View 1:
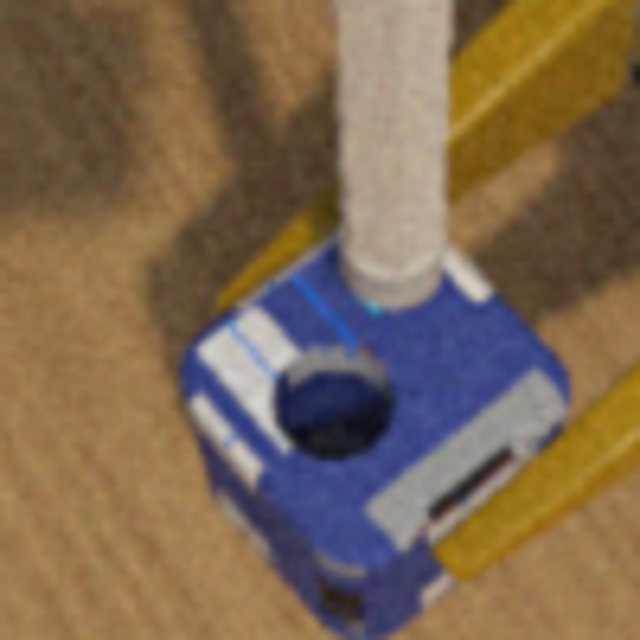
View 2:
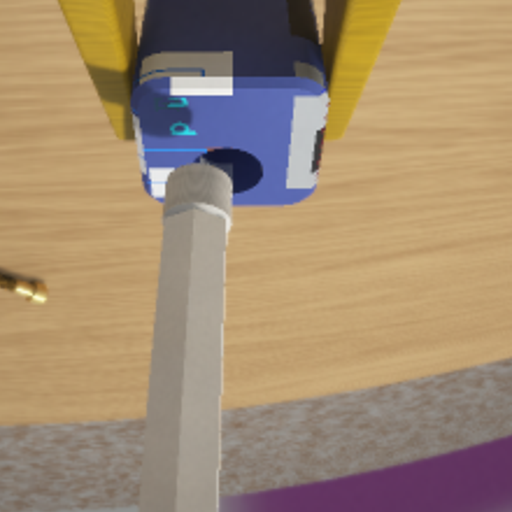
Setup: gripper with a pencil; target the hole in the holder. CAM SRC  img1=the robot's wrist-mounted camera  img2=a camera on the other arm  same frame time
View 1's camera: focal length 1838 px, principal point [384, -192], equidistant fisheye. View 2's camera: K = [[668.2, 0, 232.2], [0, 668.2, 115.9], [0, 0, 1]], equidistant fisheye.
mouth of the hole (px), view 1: [332, 402]
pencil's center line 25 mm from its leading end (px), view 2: [190, 317]
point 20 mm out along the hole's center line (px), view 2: [226, 263]
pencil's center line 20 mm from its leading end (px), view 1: [391, 180]
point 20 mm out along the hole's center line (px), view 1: [328, 335]
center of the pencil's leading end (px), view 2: [199, 180]
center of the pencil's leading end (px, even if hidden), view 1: [393, 267]
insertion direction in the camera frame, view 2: [0.00, -0.72, 0.69]
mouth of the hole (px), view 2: [226, 172]
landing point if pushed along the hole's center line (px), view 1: [392, 309]
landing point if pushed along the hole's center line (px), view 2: [201, 127]
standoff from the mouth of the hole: 12 mm
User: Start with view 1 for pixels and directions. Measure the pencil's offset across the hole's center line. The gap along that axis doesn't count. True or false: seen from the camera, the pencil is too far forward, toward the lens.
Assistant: False
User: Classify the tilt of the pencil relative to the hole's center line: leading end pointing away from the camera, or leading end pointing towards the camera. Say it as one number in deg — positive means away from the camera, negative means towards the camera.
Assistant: -1
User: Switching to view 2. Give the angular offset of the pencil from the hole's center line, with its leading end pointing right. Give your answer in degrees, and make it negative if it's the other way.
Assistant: 1
